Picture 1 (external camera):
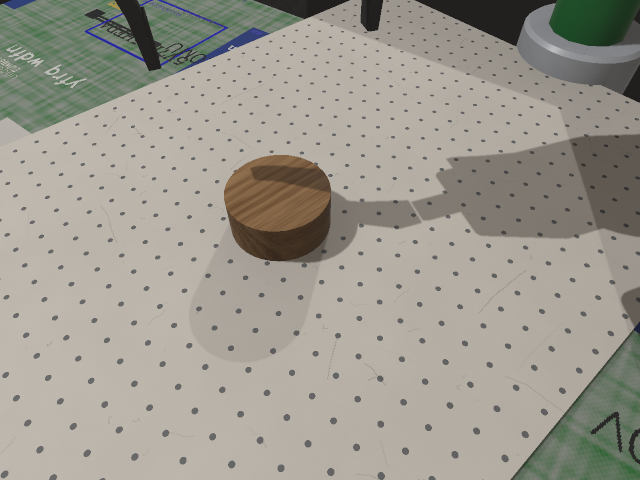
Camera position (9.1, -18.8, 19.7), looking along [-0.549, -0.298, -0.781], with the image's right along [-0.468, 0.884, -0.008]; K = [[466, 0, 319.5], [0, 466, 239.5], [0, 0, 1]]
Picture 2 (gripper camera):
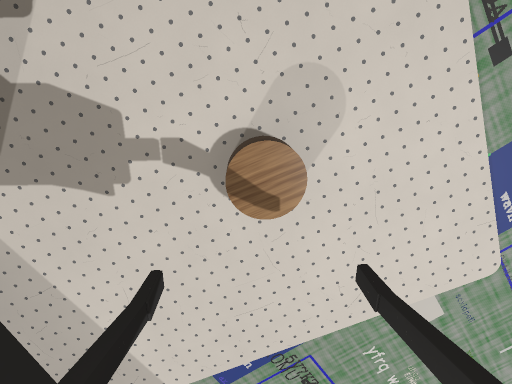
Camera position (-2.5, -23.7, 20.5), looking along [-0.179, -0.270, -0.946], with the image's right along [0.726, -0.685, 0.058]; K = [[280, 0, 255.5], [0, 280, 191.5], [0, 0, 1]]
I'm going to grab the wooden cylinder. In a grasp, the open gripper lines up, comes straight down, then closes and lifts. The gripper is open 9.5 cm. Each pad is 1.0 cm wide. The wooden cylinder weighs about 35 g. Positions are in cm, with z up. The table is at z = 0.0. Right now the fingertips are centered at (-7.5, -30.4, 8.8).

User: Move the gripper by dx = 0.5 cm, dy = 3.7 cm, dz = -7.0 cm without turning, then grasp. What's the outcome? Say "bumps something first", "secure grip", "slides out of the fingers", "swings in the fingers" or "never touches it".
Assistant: bumps something first
